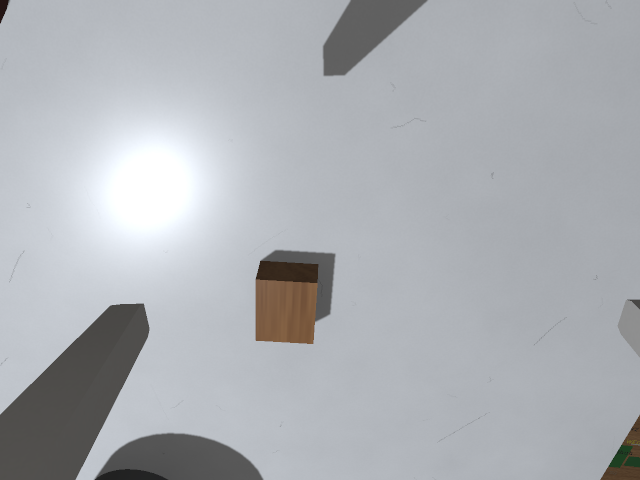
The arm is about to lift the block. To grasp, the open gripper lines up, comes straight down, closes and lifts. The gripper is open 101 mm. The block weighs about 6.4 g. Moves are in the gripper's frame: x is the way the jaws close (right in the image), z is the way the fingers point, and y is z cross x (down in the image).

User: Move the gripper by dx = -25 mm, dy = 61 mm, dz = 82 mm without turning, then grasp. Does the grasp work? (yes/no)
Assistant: yes

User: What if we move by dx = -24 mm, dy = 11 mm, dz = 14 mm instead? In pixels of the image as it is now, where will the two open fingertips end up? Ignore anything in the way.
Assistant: (81, 319) and (482, 316)

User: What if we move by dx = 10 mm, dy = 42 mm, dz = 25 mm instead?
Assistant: (233, 379) and (573, 377)

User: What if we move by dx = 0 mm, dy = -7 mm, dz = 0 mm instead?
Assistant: (140, 290) and (630, 285)

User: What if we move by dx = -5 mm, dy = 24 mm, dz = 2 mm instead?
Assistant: (146, 392) and (567, 390)
